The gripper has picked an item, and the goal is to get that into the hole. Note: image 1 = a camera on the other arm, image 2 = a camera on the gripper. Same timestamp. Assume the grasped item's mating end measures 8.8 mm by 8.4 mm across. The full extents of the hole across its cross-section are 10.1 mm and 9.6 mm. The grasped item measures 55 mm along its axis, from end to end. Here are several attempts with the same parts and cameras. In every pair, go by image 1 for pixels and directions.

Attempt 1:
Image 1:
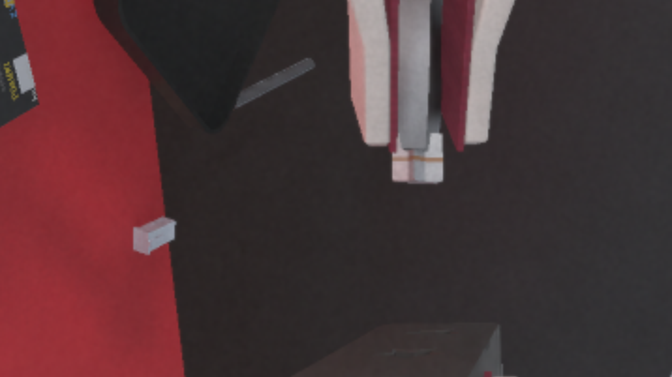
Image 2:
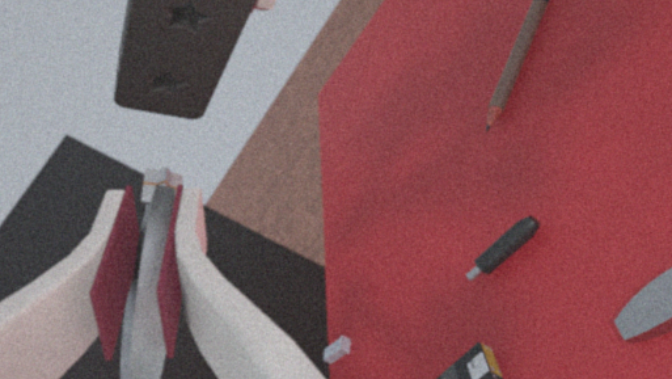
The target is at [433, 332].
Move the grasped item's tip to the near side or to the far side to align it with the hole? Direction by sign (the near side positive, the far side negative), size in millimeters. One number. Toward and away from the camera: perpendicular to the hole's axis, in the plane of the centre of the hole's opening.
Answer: -3.9
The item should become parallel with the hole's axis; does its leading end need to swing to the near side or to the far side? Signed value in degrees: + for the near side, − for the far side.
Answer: -2
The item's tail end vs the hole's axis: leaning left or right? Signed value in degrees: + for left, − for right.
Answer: -2

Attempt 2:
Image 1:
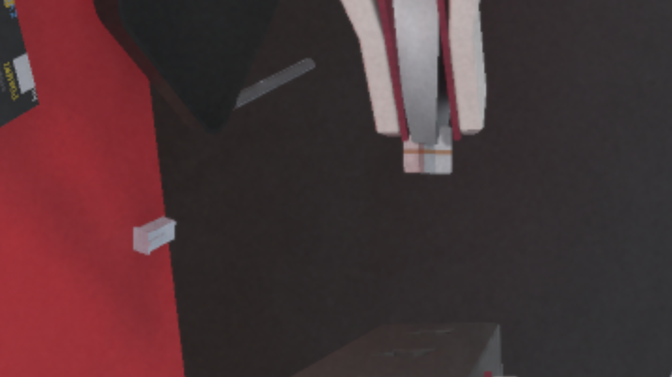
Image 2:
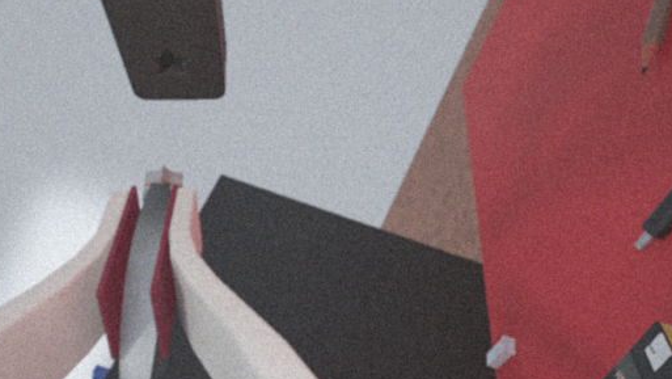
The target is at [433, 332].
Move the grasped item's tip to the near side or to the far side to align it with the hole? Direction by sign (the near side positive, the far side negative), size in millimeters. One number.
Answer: +4.0
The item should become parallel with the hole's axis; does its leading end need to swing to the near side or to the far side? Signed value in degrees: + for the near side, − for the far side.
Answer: +3
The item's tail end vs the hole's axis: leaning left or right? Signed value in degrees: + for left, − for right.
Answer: -2

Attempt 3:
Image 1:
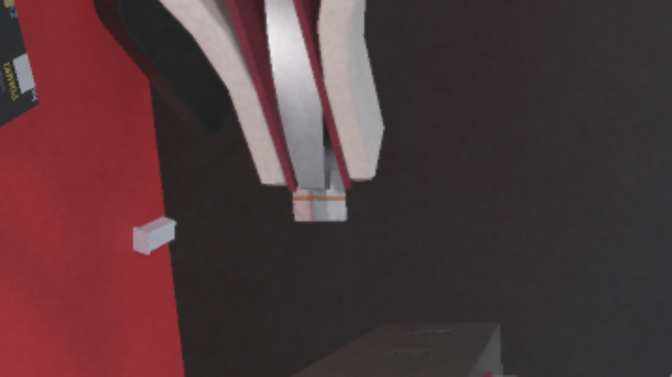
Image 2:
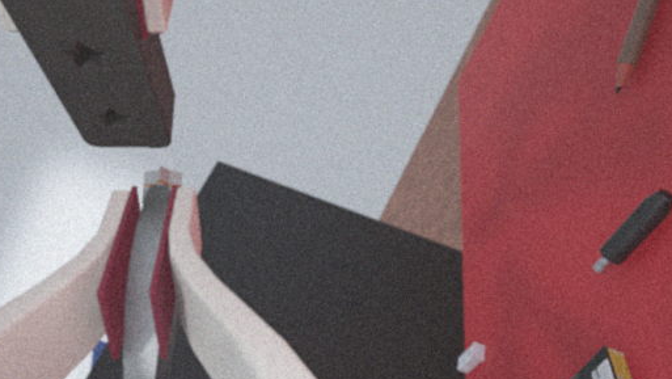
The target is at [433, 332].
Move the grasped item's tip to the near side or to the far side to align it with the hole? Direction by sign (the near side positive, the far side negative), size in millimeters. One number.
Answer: -6.7
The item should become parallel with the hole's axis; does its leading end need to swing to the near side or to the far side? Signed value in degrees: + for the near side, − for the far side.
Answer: 0
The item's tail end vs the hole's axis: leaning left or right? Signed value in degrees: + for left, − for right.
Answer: 0
